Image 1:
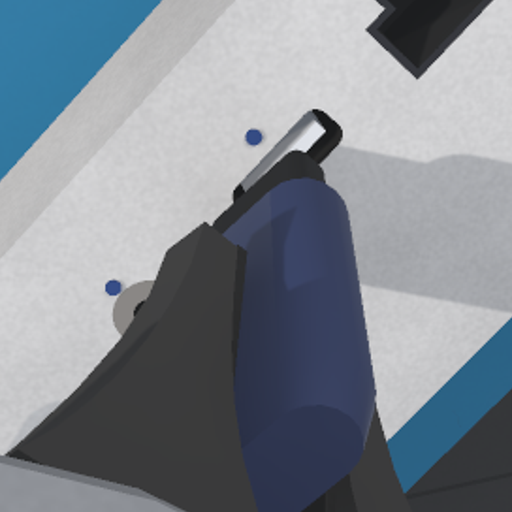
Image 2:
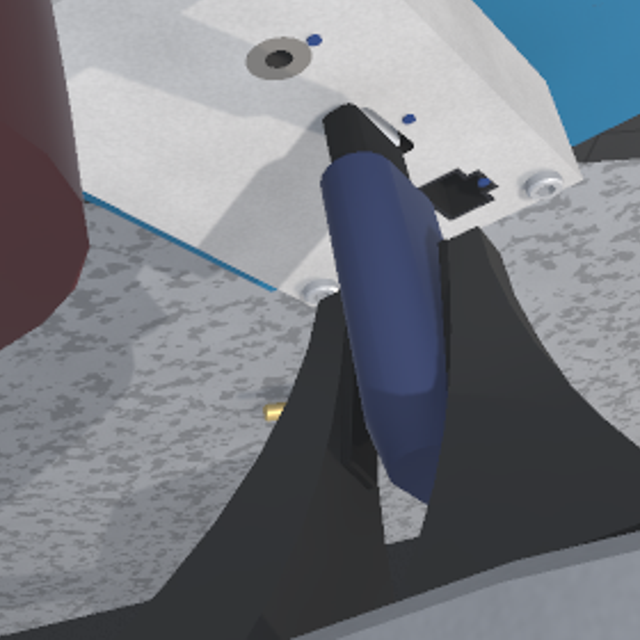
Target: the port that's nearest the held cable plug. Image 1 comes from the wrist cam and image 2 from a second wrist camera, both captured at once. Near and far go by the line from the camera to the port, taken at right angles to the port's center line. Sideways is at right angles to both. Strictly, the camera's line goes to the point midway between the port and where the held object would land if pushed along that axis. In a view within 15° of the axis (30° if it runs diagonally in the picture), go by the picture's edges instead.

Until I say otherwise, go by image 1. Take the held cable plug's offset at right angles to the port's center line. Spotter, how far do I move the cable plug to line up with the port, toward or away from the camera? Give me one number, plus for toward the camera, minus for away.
+1.6 mm
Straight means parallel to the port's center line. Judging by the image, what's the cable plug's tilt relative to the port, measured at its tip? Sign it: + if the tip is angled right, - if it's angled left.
11°
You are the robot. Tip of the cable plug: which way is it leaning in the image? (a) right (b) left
a
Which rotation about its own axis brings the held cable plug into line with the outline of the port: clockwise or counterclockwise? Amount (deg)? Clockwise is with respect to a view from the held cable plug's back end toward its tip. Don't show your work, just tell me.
0°
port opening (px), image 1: [287, 165]
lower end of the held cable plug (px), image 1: [267, 201]
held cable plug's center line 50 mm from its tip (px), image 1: [278, 453]
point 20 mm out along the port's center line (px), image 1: [327, 233]
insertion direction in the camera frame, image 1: [-0.25, -0.45, 0.86]
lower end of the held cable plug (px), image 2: [363, 137]
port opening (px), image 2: [376, 135]
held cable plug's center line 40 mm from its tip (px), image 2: [422, 373]
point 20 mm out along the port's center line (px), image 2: [403, 251]
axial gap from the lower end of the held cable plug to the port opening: 2.5 mm
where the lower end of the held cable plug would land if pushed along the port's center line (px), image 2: [360, 123]
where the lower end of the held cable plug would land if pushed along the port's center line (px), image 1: [263, 192]
